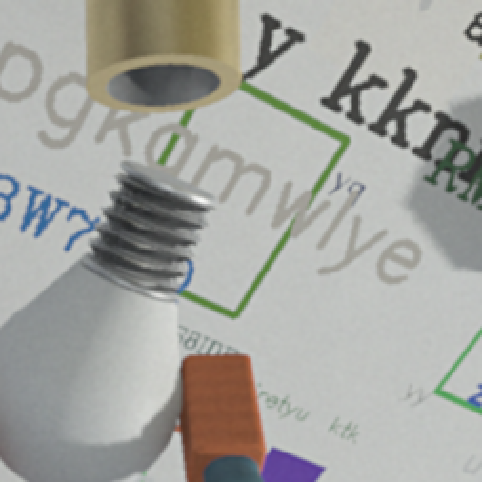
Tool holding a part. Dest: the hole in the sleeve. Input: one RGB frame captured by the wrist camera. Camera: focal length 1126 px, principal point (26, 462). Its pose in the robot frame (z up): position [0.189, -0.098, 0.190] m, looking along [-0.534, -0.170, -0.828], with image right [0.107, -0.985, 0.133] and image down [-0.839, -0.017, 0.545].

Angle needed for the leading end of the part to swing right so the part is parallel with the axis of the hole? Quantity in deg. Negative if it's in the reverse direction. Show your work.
Leading end at (170, 179)
30 mm back along its center line: (81, 387)
If it were straight, that would be at (174, 413)
The difference has a component of 95.5 px left
At about 7.61 px/mm, that's 95.5 / 7.61 = 12.5 mm
Its tail end leans asin(12.5 / 30) = 25° that way, so its leading end points right
=> -25
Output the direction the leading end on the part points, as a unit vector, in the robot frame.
[0.95, -0.29, -0.14]
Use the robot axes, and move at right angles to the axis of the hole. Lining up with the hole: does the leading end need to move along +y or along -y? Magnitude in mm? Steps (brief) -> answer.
Move right ≈ -0.8 mm, along [0.19, -0.96, 0.23]
Move farther from the camera ≈ 4.7 mm, along [-0.55, -0.30, -0.78]
y: -0.8 × -0.96 + 4.7 × -0.3 = -0.6 mm
=> -y, 0.6 mm
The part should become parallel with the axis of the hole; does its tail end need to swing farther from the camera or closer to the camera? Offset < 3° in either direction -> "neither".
closer
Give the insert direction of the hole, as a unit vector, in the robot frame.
[0.81, 0.02, -0.58]
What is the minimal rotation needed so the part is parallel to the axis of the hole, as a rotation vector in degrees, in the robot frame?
[10, 26, 15]
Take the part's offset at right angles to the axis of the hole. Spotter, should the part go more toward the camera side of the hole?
No
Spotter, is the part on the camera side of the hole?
Yes
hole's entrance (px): (163, 86)
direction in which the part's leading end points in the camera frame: [0.36, -0.87, -0.34]
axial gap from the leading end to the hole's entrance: 13.9 mm
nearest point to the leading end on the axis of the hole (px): (164, 189)
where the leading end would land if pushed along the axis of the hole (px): (169, 71)
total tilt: 32°
